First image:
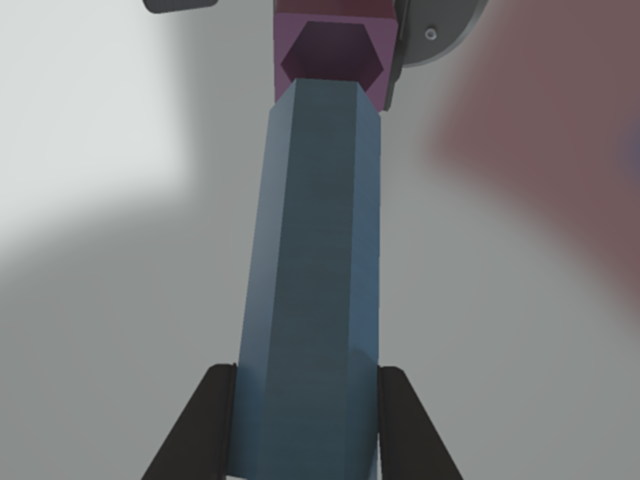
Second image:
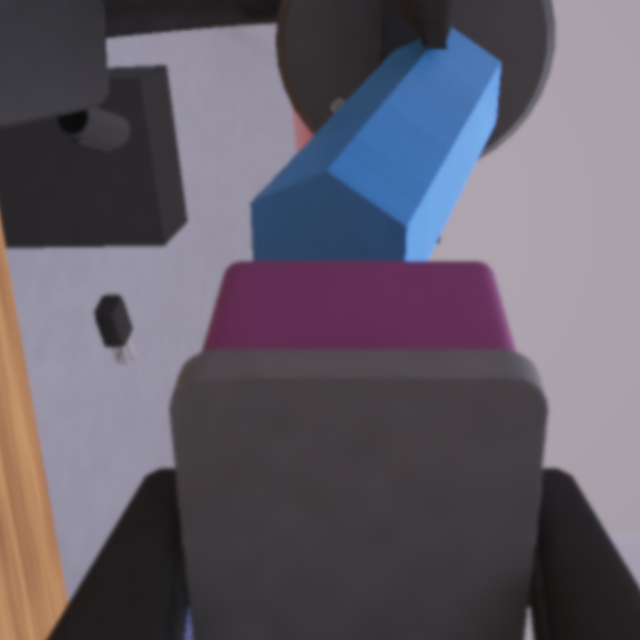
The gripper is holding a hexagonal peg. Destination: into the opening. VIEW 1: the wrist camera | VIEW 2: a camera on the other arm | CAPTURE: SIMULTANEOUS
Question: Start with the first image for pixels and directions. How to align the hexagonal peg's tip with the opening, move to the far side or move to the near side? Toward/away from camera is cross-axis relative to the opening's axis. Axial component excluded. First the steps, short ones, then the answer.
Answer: The first image: leading end at (325, 114), opening at (332, 67)
The second image: leading end at (326, 256), opening at (358, 391)
Let g be the gap along the axis, d the offset away from the first image's camera, and s the offset to the right in the first image
s ≈ -2.3 mm
In the first image it looks 11.6 mm out along the axis: 0.5 g + 0.87 d + 0.01 s = 11.6
In the second image it looks 20.9 mm out along the axis: 0.57 g - 0.07 d - 0.82 s = 20.9
Solving: g = 32.7 mm, d = -5.4 mm
Answer: far side

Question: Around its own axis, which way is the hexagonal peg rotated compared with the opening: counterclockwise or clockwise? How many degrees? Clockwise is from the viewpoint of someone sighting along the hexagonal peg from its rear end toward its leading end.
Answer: 1° counterclockwise

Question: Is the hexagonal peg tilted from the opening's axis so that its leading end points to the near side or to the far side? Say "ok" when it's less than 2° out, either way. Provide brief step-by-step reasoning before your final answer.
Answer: If it were straight, the hexagonal peg would be seen about 35° from end-on
It's seen about 52° from end-on
Its rear end leans 52 - 35 = 17° to the far side, so its leading end points to the near side
Answer: near side

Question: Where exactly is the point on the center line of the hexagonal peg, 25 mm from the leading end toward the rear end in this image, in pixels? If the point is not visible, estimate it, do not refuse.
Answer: (319, 197)

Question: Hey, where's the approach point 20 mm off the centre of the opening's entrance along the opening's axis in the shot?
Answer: (333, 103)

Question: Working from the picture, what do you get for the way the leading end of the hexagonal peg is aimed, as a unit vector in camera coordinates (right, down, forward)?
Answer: [0.06, -0.91, 0.40]

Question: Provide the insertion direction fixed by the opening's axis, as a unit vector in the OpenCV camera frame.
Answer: [0.00, -0.76, 0.65]

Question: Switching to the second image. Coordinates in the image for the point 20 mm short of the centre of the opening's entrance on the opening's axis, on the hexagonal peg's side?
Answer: (358, 311)

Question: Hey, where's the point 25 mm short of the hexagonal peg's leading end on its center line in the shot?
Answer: (371, 192)

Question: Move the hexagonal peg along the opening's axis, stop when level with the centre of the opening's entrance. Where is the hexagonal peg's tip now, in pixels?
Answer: (318, 373)

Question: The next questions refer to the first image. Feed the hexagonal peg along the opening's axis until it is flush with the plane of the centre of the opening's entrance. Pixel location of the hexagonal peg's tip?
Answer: (324, 51)

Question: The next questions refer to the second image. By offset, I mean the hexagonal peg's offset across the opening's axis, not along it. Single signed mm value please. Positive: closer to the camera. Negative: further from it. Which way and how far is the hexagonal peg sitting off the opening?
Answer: 2.5

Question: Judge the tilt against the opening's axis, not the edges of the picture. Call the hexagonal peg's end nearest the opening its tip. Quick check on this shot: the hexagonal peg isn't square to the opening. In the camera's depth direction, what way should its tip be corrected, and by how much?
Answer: Toward the camera, 3°

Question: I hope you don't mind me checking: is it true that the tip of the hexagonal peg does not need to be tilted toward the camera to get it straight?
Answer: No
